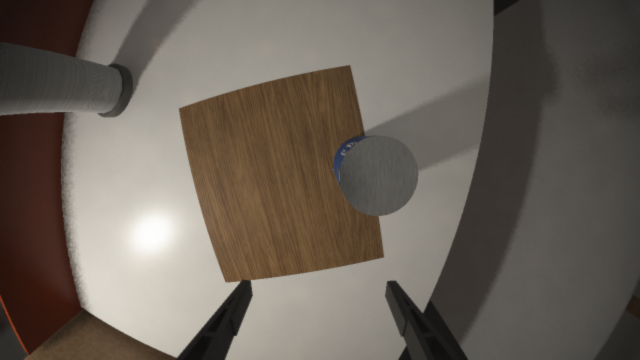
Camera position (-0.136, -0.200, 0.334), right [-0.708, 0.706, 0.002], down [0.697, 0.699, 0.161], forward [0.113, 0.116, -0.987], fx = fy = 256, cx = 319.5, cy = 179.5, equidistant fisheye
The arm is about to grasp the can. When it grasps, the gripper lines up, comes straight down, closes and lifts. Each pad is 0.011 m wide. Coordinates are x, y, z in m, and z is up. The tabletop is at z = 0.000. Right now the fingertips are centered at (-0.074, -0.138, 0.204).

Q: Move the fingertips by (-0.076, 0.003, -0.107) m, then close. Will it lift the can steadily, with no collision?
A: Yes.

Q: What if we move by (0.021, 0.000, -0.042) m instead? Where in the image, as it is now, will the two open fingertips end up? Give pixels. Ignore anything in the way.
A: (248, 273) and (352, 276)

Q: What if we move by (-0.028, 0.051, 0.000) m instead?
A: (342, 311) and (458, 299)

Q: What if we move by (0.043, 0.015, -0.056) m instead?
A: (249, 290) and (342, 293)

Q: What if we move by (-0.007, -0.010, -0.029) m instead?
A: (257, 250) and (374, 251)
